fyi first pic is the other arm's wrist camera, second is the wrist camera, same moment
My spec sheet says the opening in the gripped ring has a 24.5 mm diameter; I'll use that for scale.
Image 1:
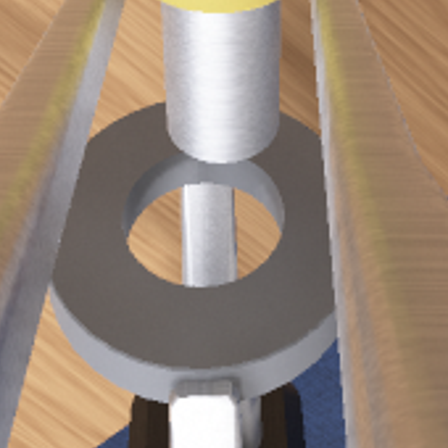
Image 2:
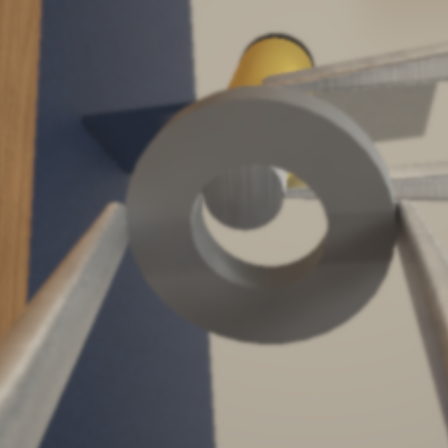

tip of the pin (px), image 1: (223, 120)
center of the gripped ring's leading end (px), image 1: (203, 213)
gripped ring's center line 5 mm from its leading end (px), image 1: (204, 234)
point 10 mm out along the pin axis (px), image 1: (224, 169)
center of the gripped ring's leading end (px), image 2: (265, 208)
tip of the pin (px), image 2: (243, 193)
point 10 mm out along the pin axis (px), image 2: (237, 216)
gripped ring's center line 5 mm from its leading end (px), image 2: (261, 220)
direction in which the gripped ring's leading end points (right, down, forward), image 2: [0.08, -0.31, 0.95]
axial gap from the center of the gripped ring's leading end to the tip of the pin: 0.0129 m
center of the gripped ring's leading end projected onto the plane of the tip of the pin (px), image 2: (271, 179)
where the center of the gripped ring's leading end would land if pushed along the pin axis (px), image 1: (201, 149)

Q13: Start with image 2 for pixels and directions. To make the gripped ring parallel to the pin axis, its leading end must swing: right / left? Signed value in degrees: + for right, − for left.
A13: -3

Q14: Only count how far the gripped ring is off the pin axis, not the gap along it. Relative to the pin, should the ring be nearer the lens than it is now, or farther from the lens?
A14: Farther
